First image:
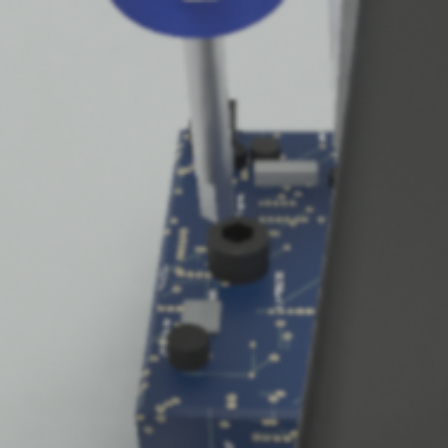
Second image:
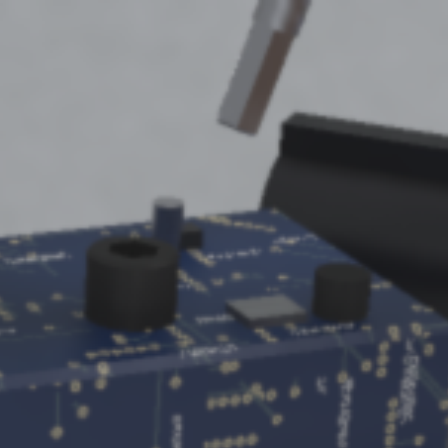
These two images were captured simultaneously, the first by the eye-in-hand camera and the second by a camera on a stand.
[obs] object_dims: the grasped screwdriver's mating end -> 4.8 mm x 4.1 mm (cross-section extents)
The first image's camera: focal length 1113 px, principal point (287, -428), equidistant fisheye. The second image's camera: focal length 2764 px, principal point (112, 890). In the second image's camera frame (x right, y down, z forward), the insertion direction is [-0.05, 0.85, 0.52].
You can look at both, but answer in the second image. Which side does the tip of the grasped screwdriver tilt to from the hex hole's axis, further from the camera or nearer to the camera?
Nearer
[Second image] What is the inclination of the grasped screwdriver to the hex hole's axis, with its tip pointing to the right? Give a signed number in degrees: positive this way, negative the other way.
-17.9
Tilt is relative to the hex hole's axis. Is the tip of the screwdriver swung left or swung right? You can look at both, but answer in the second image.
It's swung left.
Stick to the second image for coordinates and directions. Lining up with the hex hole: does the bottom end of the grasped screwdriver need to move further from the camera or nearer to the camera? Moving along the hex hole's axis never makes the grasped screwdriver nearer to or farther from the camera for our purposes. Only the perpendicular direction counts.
Nearer
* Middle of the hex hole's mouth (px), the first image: (237, 232)
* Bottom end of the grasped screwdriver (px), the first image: (217, 209)
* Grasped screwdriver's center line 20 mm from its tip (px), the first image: (210, 125)
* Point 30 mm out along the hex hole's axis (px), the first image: (234, 65)
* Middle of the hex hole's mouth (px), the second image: (133, 249)
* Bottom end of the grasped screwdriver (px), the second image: (235, 128)
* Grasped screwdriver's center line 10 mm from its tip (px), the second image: (274, 27)
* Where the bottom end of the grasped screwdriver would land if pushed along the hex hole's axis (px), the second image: (227, 247)
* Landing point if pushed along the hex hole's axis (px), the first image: (219, 272)
